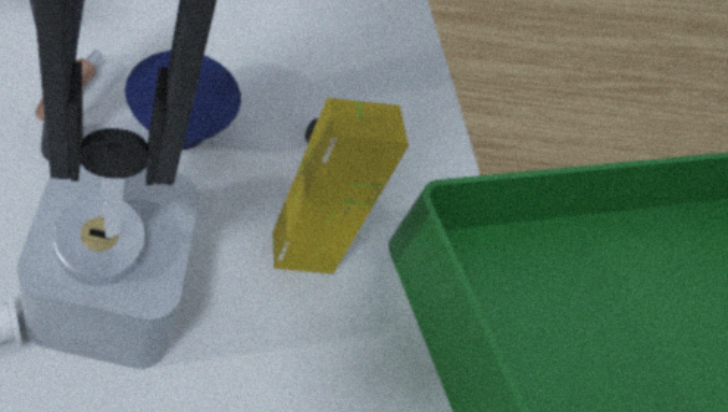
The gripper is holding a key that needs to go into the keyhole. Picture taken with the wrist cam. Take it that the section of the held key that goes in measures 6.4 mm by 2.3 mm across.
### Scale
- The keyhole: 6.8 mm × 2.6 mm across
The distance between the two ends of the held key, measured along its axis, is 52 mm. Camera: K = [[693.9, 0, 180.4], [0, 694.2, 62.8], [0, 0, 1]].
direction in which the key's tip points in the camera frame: [-0.11, 0.69, 0.71]
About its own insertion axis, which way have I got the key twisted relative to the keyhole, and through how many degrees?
Counterclockwise, through 11 degrees.
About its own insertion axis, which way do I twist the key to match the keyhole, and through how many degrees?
Clockwise, through 11 degrees.
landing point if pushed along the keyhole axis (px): (108, 239)
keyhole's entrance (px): (99, 233)
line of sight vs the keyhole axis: 29°
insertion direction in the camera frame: [-0.11, 0.67, 0.73]
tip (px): (108, 234)
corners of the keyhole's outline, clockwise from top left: (90, 227), (111, 232), (109, 239), (88, 235)
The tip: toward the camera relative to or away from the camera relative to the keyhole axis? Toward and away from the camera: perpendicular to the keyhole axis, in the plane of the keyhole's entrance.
toward
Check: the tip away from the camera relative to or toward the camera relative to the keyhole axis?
toward
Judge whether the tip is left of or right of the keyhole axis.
right
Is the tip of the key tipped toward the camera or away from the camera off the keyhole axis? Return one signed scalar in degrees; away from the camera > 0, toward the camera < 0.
-1
